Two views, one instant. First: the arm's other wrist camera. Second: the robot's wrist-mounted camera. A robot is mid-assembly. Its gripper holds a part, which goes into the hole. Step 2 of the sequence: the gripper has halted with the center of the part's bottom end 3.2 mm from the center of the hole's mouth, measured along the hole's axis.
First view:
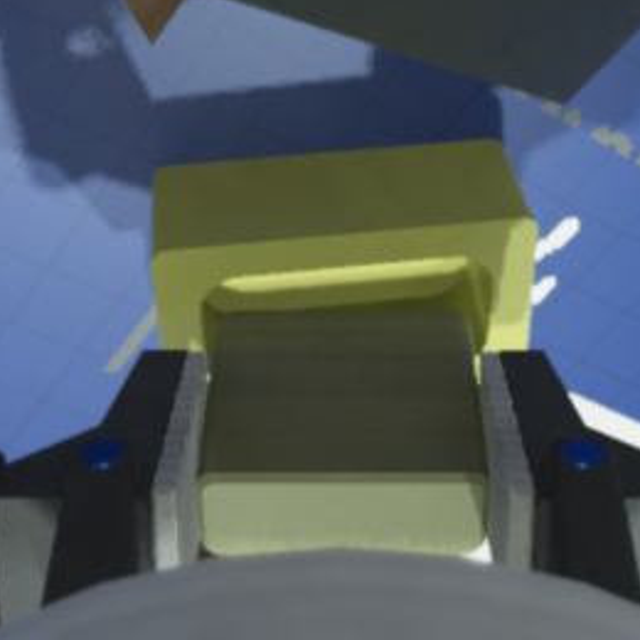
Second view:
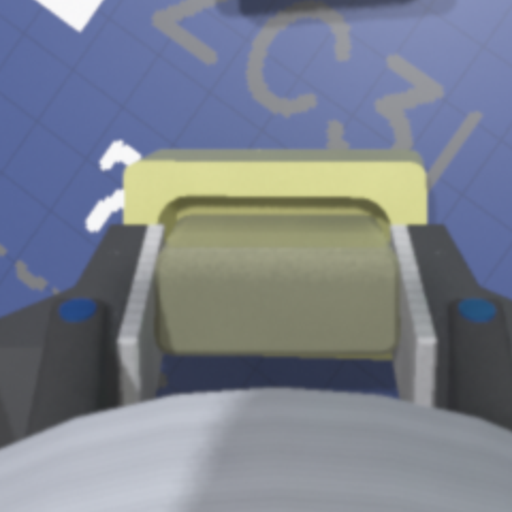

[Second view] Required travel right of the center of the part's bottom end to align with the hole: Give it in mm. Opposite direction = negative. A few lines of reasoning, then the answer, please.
Leading end at [277, 258], hole at [272, 258]
Gap along the axis ≈ 3.2 mm
Pushed straight in, it lands at [279, 254]
Its miss has a component of 6.8 px right
Scale that way ≈ 5.79 px/mm
Offset = 6.8 / 5.79 = 1.2 mm
=> -1.2
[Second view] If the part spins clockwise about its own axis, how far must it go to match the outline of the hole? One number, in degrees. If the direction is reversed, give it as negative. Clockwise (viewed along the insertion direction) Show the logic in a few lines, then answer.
Across its leading end, its midline runs from [180, 258] to [374, 258]
Matched to the hole, that would run from [180, 259] to [374, 257]
So it's rolled about 1° clockwise
=> -1
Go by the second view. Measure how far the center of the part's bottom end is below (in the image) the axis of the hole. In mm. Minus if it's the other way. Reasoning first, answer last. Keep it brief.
Leading end at [277, 258], hole at [272, 258]
Gap along the axis ≈ 3.2 mm
Pushed straight in, it lands at [279, 254]
Its miss has a component of 4.2 px up in the image
Scale that way ≈ 5.92 px/mm
Offset = 4.2 / 5.92 = 0.7 mm
=> -0.7
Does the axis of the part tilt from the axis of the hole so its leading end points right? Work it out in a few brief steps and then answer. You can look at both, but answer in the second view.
Leading end at [277, 258]
20 mm back along its center line: [277, 288]
If it were straight, that would be at [260, 289]
The difference has a component of 17.0 px right
At about 6.71 px/mm, that's 17.0 / 6.71 = 2.5 mm
Its rear end leans asin(2.5 / 20) = 7° that way, so its leading end points left
=> no
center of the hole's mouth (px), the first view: [348, 324]
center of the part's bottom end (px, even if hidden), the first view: [343, 345]
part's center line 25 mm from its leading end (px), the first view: [343, 498]
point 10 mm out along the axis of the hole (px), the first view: [358, 377]
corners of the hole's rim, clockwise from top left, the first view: [196, 281], [494, 253], [486, 364], [208, 393]
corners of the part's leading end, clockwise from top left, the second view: [180, 219], [374, 219], [374, 298], [179, 298]
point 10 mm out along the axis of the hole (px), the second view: [264, 272]
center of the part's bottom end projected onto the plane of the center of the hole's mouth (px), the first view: [340, 329]
